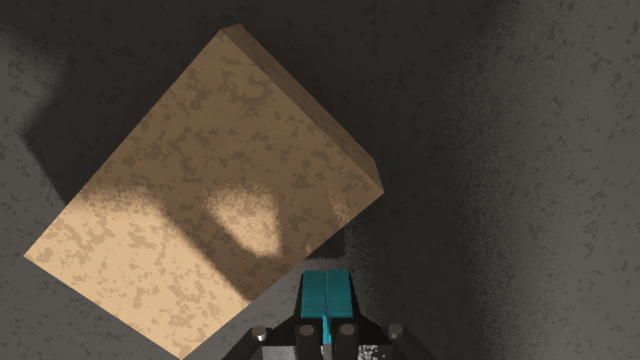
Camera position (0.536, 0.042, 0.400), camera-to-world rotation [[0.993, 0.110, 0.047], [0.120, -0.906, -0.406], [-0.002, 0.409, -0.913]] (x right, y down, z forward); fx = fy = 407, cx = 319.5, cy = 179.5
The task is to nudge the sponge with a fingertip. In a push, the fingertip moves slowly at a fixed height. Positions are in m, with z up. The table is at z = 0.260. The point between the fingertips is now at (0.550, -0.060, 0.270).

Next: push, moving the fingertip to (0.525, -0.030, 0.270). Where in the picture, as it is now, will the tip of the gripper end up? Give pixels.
(268, 209)

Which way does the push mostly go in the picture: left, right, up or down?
up

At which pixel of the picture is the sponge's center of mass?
(208, 204)

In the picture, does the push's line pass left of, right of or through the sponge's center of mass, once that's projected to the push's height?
Right of it

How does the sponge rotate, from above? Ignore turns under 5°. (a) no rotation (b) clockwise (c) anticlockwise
c
